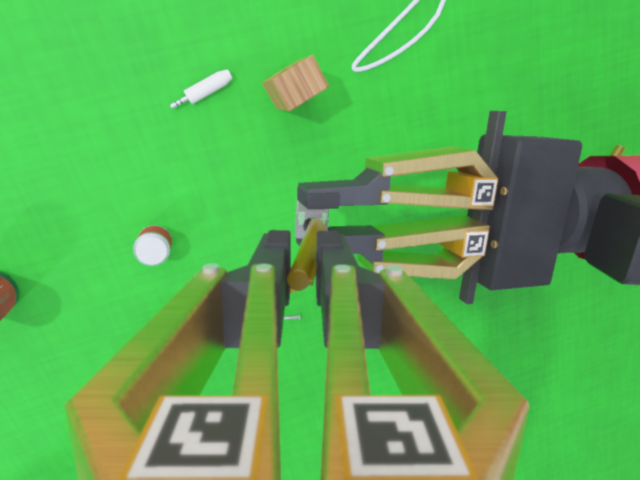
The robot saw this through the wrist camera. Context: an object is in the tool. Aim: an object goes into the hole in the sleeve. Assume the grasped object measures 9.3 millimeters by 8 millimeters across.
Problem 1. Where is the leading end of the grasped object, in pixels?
(316, 225)
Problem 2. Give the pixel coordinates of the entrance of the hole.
(311, 226)
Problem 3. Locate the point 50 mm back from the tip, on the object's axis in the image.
(306, 255)
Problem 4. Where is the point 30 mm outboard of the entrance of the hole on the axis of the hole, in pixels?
(310, 243)
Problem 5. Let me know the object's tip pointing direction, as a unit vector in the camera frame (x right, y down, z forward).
[0.07, -0.28, 0.96]
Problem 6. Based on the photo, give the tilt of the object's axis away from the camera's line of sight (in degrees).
15.2°
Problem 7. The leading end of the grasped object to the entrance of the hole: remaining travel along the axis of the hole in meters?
0.001 m
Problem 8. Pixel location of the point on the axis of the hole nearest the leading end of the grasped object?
(311, 226)
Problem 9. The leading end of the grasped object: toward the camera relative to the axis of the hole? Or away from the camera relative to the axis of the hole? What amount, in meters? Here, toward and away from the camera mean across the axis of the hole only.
toward, 0.001 m
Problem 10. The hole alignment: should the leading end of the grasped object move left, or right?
left
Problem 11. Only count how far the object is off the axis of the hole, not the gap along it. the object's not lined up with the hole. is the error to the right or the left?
to the right
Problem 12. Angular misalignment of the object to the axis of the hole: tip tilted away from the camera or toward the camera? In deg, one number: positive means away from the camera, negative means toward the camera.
+0.9
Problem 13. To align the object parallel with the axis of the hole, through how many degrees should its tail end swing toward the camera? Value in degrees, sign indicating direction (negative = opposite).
-0.9
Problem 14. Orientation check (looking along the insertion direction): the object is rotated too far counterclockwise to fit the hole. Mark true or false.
False
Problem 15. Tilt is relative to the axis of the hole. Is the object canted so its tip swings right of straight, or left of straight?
Right
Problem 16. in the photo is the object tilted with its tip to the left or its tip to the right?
right
